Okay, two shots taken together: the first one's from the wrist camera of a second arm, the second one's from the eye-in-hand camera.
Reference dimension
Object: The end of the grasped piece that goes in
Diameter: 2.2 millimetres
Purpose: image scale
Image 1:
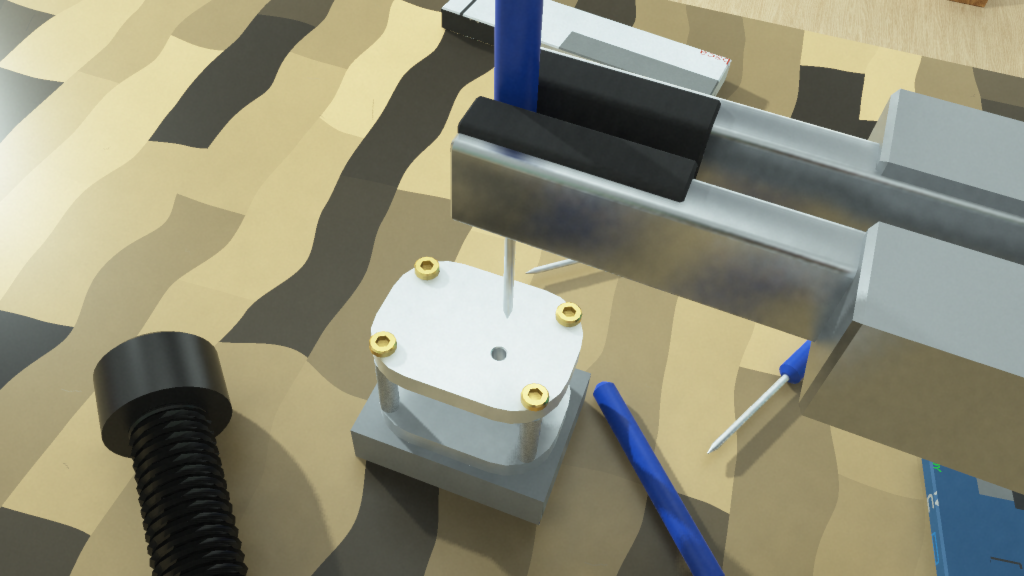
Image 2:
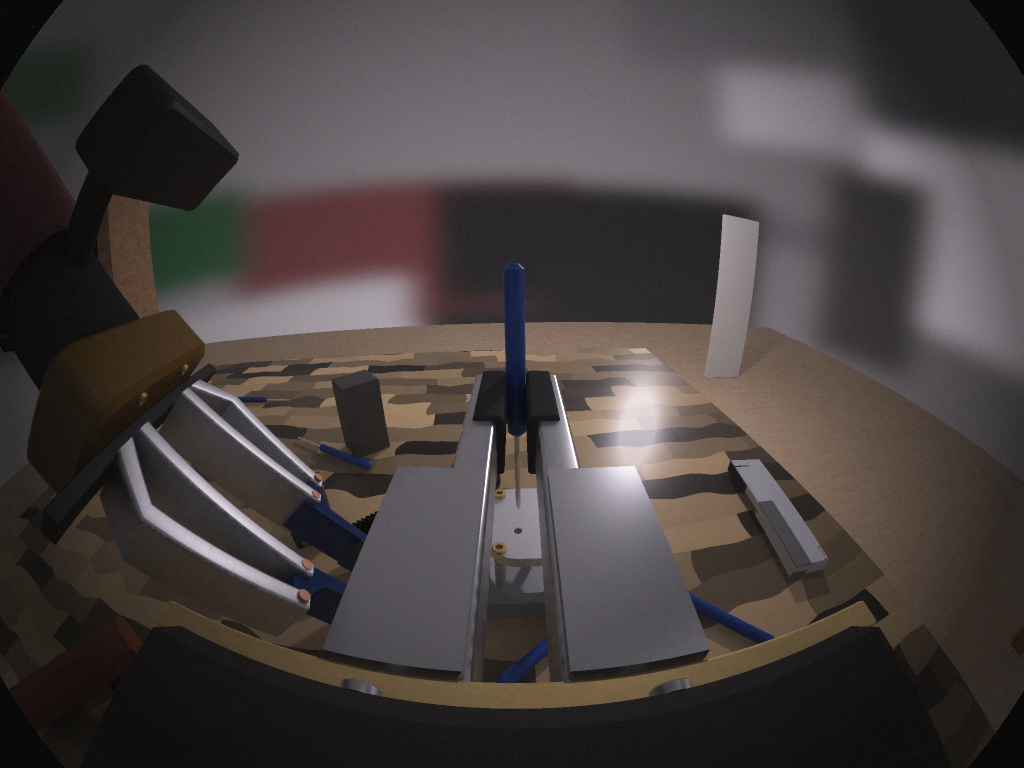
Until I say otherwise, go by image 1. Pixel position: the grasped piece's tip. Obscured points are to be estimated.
(507, 318)
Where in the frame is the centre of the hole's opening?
(499, 353)
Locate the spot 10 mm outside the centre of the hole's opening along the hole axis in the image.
(501, 328)
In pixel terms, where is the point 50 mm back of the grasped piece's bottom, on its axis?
(513, 142)
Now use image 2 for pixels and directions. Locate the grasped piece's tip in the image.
(518, 510)
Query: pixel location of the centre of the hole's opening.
(517, 530)
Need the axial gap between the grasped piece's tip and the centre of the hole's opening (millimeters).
14.1 mm
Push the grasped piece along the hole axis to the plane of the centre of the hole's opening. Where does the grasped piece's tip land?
(518, 532)
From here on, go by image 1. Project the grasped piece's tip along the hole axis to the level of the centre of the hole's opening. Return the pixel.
(504, 354)
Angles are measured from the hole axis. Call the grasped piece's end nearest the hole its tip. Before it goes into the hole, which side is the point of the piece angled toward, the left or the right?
It's angled toward the right.
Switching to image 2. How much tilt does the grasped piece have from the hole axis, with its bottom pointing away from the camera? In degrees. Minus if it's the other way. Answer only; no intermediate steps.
-1
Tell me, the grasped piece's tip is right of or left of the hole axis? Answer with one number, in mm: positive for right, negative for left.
0.3
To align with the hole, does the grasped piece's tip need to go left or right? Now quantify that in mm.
left, 0.3 mm
